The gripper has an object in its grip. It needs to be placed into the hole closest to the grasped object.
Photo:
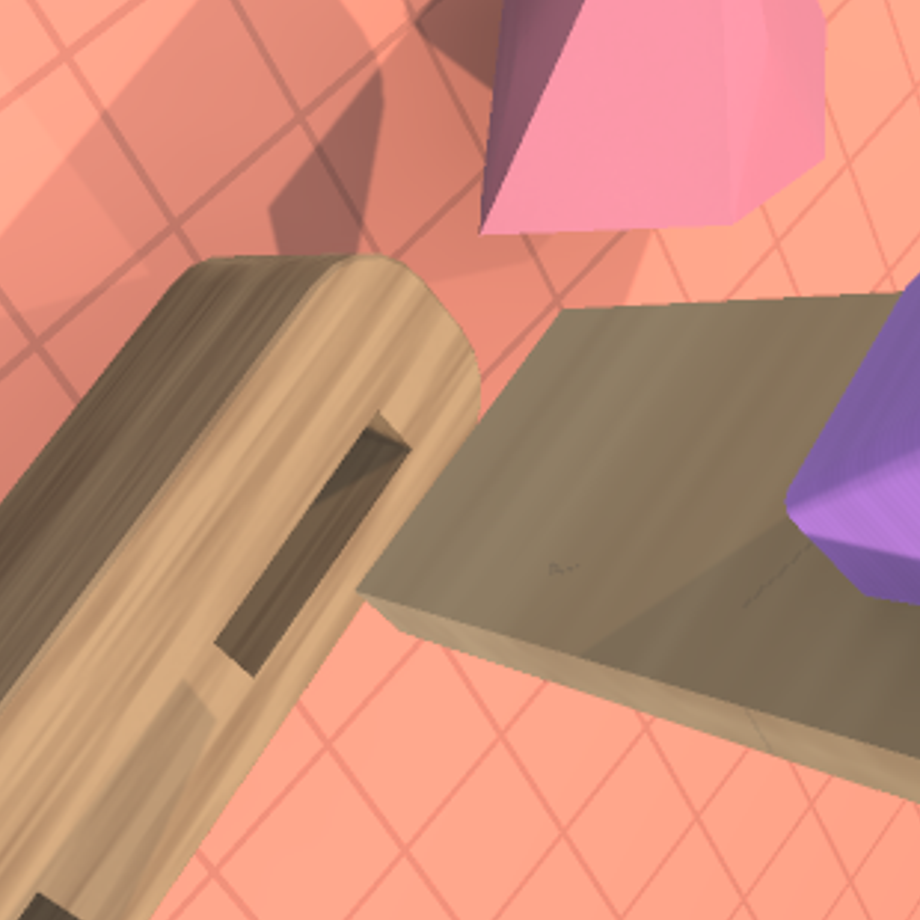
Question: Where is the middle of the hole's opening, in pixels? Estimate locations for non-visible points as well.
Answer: (316, 542)
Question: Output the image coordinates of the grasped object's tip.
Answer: (481, 467)
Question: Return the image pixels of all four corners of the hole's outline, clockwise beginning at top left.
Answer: (377, 410), (412, 449), (253, 678), (213, 642)
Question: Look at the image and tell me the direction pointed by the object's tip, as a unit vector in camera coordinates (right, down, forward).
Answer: [-0.46, -0.10, 0.88]
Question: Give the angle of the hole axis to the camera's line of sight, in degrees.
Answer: 37°
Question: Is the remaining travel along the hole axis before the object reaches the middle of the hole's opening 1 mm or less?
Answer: no
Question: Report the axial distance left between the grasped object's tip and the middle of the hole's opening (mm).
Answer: 29 mm
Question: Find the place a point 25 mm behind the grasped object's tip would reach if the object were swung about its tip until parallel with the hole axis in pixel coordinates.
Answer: (778, 513)
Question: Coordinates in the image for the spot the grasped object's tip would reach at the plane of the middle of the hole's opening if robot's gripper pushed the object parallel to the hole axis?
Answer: (249, 432)
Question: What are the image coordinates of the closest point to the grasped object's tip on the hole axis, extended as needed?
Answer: (550, 598)
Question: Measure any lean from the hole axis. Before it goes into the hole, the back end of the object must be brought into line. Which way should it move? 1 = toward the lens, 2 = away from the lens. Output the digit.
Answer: 2
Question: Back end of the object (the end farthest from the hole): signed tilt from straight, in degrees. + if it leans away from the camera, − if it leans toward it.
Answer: -10°
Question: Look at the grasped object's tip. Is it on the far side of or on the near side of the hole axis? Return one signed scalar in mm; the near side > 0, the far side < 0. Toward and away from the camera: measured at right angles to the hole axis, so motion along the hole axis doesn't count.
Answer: 9
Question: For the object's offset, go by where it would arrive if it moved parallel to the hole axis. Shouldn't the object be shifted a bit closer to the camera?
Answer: No
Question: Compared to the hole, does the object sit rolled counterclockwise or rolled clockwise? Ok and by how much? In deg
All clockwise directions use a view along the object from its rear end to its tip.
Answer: 0°
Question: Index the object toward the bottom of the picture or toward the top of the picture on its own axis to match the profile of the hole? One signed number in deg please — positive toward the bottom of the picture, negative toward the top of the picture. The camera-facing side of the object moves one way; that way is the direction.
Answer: 0
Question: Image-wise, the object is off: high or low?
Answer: High
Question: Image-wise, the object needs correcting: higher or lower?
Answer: Lower
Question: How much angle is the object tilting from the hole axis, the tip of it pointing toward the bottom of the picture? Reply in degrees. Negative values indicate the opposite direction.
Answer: 0
